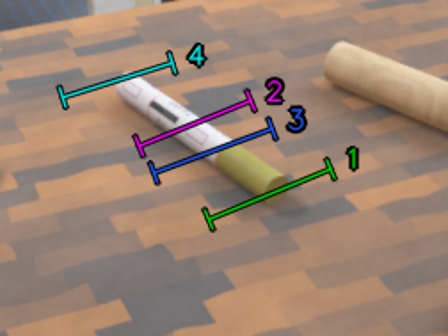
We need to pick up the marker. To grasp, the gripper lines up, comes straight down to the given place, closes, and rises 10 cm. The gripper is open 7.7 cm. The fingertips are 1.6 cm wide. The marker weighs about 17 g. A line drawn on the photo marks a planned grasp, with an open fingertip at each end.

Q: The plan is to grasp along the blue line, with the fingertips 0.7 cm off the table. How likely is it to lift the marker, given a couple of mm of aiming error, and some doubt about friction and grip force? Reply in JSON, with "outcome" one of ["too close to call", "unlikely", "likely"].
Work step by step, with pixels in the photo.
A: Open fingertips: [153, 173] and [272, 128]
Way in: clear.
The fingers overlap it by 0.9 cm from their tips.
Width at the pads: 1.5 cm
Once gripped, the pads press on it head-on.
Weight: about 17 g
Center of mass: [195, 133], 1.9 cm horizontally from the middle of where it's gripped
The pads can hold that.
Answer: {"outcome": "likely"}
